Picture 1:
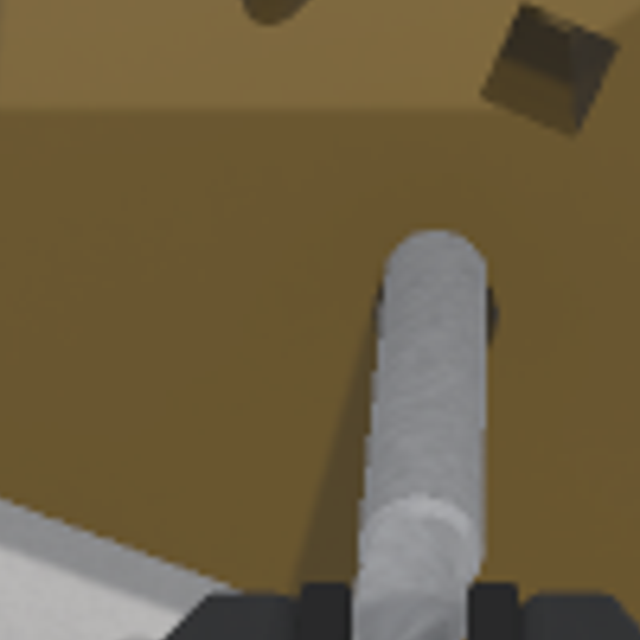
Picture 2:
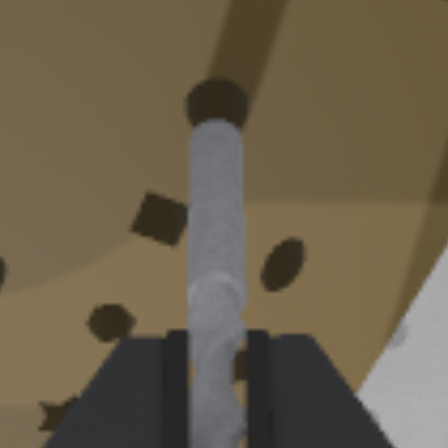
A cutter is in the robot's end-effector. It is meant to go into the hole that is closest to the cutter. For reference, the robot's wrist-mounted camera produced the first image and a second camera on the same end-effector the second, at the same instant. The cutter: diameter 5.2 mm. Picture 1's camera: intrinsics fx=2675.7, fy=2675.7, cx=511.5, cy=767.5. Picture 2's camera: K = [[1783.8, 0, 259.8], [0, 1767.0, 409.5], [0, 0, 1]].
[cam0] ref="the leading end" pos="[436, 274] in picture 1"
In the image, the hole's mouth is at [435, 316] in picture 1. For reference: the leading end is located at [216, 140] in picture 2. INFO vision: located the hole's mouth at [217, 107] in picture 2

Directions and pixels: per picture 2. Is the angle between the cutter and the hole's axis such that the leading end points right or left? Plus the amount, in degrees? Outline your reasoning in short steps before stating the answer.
Leading end at [216, 140]
30 mm back along its center line: [217, 303]
If it were straight, that would be at [217, 303]
The difference has a component of 0.0 px right
At about 11.52 px/mm, that's 0.0 / 11.52 = 0.0 mm
Its rear end leans asin(0.0 / 30) = 0° that way
Final answer: 0°
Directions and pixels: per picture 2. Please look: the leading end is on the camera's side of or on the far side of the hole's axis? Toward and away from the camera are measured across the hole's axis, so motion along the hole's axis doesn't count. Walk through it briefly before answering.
Picture 2: leading end at [216, 140], hole at [217, 107]
Picture 1: leading end at [436, 274], hole at [435, 316]
Let g be the gap along the axis, d the offset away from picture 2's camera, and s the offset to the right in picture 2
s ≈ -0.2 mm
In picture 2 it looks 3.3 mm out along the axis: 0.45 g + 0.89 d = 3.3
In picture 1 it looks -2.1 mm out along the axis: 0.41 g - 0.91 d + 0.06 s = -2.1
Solving: g = 1.5 mm, d = 3.0 mm
Final answer: Far side
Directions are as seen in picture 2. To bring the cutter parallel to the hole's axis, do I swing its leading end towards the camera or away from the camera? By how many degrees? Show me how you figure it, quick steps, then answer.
Leading end at [216, 140]
30 mm back along its center line: [217, 303]
If it were straight, that would be at [217, 303]
The difference has a component of 0.0 px towards the camera
At about 9.56 px/mm, that's 0.0 / 9.56 = 0.0 mm
Its rear end leans asin(0.0 / 30) = 0° that way
Final answer: 0°
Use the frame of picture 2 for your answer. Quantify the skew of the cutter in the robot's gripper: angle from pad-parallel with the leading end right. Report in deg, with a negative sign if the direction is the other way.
0
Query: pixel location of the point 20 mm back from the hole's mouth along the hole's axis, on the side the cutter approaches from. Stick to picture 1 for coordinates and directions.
[424, 495]
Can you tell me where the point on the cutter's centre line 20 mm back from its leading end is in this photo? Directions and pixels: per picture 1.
[426, 452]
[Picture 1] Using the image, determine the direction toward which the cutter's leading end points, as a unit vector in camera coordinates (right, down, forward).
[0.00, -0.55, 0.83]
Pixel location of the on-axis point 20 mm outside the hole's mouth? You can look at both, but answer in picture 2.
[218, 207]
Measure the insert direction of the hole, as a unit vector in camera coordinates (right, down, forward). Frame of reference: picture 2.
[-0.02, -0.60, 0.80]
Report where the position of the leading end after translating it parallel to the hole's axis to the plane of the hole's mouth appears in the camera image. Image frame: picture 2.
[216, 133]
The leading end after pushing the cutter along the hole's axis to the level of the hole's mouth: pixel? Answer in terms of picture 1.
[437, 263]
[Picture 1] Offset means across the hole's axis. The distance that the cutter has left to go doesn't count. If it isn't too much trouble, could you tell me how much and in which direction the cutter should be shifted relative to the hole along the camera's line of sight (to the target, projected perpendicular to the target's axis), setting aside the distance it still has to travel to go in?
2.9 mm away from the camera
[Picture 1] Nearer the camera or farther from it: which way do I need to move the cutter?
Farther from it.
